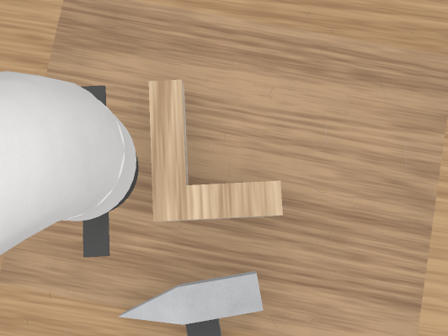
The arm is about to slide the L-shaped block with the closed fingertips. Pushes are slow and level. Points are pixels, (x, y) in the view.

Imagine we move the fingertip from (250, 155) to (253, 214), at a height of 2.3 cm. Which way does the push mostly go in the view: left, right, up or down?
down

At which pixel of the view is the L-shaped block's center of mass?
(195, 171)

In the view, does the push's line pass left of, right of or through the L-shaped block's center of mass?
Right of it

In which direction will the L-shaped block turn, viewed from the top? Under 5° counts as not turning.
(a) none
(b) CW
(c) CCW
b
